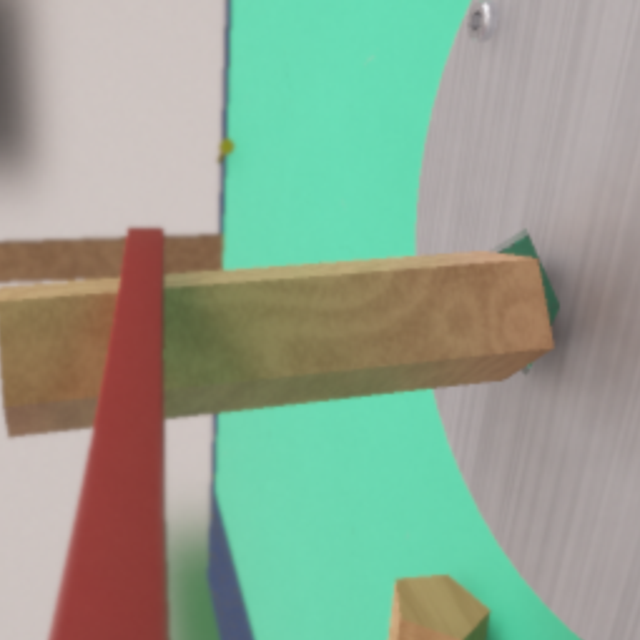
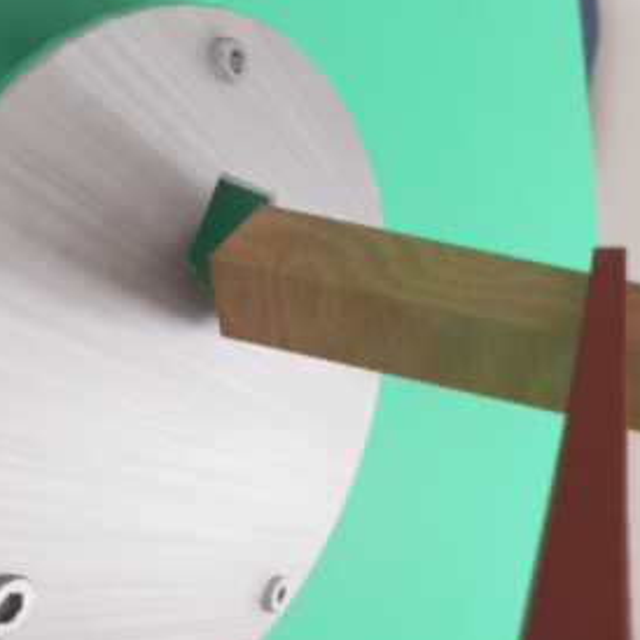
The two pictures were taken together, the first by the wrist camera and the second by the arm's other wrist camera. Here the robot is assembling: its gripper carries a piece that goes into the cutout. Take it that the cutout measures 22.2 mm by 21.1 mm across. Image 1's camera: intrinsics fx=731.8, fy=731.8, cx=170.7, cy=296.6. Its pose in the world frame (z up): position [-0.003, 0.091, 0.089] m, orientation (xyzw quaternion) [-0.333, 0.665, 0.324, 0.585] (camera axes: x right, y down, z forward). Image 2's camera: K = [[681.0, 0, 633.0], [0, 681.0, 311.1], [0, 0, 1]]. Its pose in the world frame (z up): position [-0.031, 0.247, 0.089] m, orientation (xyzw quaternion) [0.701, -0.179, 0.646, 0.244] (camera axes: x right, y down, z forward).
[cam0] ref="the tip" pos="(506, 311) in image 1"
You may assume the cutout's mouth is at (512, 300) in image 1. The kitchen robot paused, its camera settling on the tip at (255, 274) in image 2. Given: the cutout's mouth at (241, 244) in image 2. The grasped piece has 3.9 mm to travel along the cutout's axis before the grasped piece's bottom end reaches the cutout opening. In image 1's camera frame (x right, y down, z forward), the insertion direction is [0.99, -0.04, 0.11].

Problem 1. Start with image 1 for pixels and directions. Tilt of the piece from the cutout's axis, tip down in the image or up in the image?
Up

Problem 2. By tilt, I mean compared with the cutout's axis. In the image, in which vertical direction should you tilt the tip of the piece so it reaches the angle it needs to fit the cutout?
Down

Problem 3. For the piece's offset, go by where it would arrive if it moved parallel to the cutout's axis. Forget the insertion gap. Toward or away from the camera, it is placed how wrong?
Too much toward the camera

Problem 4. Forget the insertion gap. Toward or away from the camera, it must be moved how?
Away from the camera

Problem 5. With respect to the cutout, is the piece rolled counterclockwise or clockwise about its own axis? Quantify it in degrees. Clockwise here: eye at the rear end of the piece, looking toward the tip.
Clockwise, 24 degrees

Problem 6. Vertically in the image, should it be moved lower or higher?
Higher

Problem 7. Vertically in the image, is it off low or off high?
Low

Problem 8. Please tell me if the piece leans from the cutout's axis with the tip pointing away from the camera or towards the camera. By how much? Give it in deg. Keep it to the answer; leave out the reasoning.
Away, 6 degrees

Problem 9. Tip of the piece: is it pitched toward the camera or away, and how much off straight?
Away, 6°

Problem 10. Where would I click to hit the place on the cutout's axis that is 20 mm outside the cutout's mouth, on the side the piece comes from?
(398, 305)

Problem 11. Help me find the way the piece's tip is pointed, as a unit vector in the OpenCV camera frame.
[0.98, -0.08, 0.20]

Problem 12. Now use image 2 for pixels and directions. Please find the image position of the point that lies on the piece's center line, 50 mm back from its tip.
(554, 339)

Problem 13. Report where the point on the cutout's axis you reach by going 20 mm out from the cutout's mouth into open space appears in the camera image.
(360, 257)

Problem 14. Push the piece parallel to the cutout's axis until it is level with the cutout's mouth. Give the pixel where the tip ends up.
(232, 271)

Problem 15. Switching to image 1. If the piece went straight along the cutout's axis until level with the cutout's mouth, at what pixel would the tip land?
(529, 310)

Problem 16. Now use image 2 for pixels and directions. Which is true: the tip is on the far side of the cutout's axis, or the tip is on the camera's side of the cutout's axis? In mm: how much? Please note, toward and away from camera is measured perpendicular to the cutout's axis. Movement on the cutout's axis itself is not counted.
Camera's side, 1.6 mm

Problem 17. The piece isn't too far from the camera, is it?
No, it isn't.
